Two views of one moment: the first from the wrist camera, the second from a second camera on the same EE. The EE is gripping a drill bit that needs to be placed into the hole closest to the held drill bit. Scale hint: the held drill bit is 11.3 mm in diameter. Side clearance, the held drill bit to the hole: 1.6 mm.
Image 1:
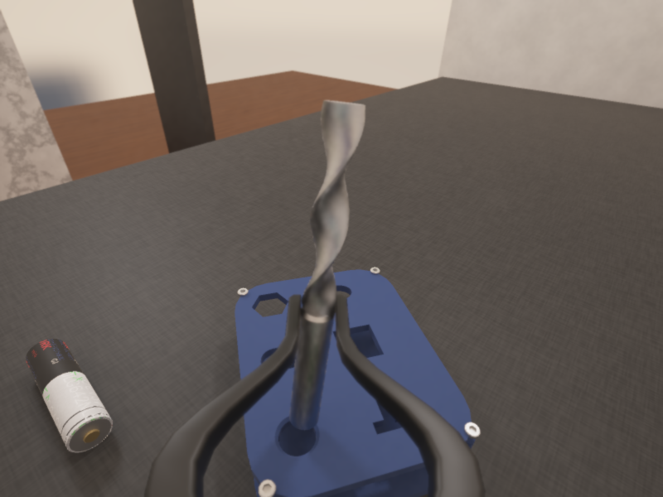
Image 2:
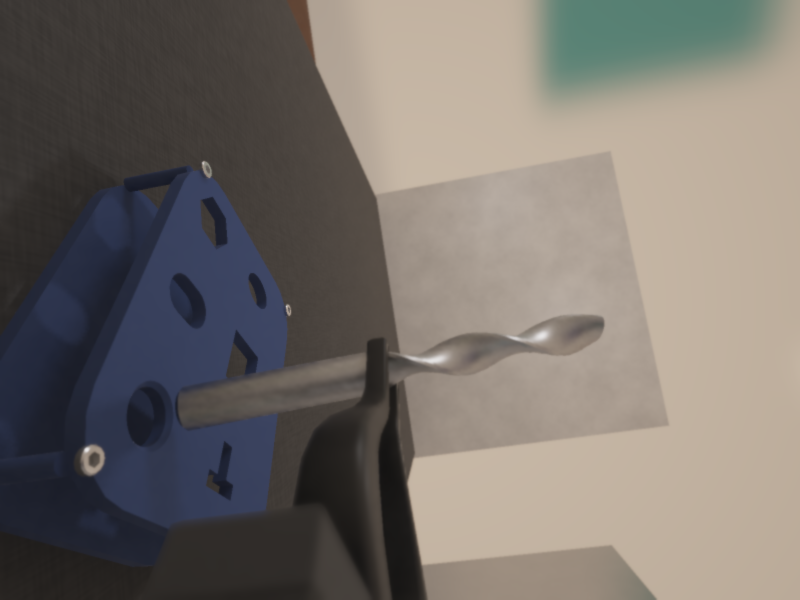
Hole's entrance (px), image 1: [297, 435]
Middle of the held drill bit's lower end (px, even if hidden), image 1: [303, 419]
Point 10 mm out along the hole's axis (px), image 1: [296, 420]
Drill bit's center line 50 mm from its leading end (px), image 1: [317, 311]
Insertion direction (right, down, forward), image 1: [-0.02, 0.82, 0.58]
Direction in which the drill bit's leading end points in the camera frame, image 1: [-0.12, 0.90, 0.42]
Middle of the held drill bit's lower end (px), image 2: [182, 409]
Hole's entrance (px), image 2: [151, 415]
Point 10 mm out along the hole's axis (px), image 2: [190, 410]
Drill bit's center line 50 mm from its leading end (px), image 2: [376, 371]
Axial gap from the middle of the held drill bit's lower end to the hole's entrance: 5.6 mm
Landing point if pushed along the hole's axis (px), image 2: [162, 412]
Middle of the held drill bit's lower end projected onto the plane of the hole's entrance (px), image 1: [303, 426]
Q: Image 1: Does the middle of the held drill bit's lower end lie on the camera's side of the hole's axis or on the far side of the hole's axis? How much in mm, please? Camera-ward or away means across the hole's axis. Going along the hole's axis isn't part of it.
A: Far side, 2.9 mm
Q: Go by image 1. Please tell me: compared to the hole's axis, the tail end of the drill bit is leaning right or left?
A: Right
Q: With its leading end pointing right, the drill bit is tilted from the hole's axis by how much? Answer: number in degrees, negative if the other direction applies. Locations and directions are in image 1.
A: -7
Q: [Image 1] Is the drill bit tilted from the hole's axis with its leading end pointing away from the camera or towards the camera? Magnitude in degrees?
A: Towards, 9 deg
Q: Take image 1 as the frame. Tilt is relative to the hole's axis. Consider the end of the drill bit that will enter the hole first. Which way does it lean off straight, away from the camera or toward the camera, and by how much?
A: Toward the camera, 9°
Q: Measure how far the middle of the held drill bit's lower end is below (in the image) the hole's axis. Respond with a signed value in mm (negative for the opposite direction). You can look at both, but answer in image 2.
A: -0.5
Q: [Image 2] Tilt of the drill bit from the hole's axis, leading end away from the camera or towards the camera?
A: Towards
